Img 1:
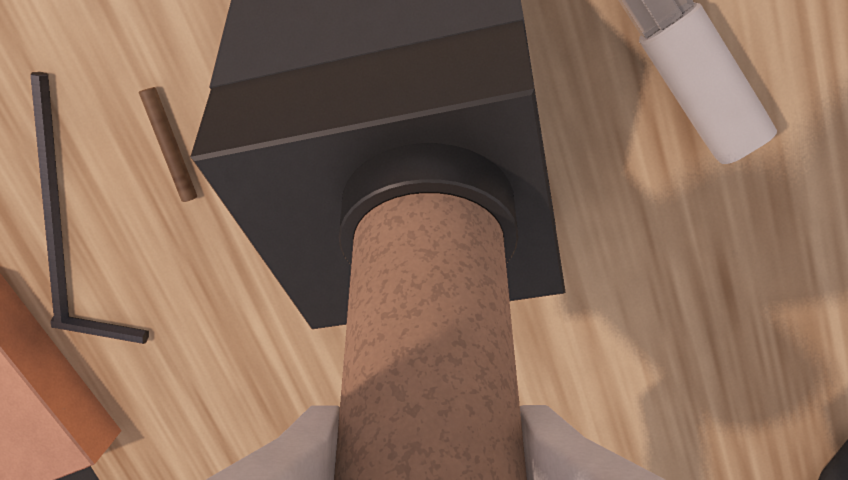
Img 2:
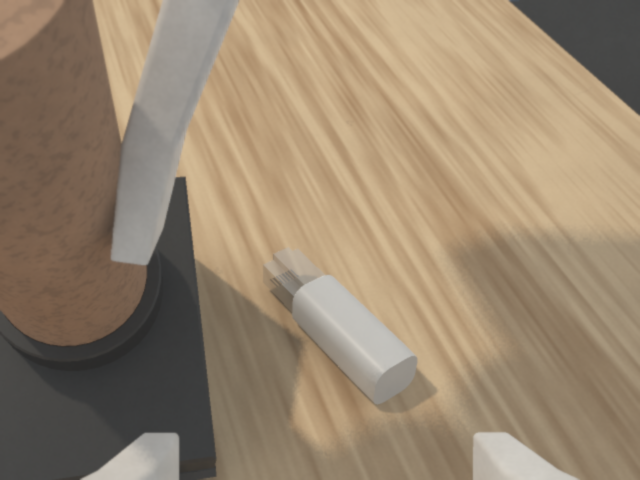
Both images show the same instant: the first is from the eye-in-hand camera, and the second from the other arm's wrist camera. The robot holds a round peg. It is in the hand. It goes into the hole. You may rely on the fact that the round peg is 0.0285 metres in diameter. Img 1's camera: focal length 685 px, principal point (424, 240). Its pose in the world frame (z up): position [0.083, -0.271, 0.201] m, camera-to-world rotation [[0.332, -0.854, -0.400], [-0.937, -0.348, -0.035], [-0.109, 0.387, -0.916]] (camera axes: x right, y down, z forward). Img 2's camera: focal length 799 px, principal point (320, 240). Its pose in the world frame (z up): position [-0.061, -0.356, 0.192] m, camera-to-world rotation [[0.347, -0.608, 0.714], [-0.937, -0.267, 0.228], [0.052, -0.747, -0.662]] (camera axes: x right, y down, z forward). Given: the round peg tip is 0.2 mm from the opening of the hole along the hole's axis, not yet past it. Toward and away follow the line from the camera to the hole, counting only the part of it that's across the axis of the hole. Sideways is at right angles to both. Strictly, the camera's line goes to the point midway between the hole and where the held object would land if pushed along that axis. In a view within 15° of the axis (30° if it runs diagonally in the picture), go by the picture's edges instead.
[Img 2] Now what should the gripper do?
It's lined up and straight, so slide it straight in.
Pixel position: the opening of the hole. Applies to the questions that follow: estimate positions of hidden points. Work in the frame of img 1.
(428, 243)
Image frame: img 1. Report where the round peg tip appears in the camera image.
(428, 244)
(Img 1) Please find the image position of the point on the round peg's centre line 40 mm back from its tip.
(430, 446)
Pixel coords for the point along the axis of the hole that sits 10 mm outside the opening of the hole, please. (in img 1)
(429, 286)
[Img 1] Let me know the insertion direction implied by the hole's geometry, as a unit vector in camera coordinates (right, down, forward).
[-0.01, -0.77, 0.64]
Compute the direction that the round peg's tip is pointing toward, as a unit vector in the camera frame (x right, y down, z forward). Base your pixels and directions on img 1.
[0.00, -0.77, 0.64]
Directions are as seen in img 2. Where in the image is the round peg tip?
(71, 274)
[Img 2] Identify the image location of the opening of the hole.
(71, 274)
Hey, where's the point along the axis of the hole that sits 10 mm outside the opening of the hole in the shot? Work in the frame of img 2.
(63, 257)
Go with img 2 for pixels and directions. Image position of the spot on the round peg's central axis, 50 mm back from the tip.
(16, 161)
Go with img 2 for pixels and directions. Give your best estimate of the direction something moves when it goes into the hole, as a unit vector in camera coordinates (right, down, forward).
[-0.14, 0.35, 0.93]
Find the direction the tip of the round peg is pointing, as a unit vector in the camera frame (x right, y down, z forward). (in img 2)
[-0.14, 0.35, 0.93]
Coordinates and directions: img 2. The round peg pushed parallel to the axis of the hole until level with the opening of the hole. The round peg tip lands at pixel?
(72, 274)
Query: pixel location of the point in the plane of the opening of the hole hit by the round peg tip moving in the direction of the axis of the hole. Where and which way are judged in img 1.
(428, 243)
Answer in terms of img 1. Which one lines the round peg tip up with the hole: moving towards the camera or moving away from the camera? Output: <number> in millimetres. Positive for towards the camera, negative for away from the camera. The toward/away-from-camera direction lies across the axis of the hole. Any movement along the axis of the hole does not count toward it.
0.0
